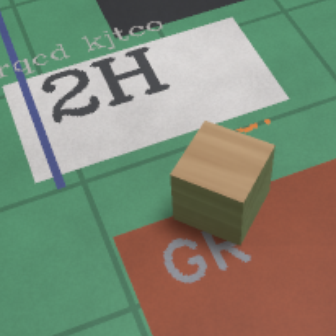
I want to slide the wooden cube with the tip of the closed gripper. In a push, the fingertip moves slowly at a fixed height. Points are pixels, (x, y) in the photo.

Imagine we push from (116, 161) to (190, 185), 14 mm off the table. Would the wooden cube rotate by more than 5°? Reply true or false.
true
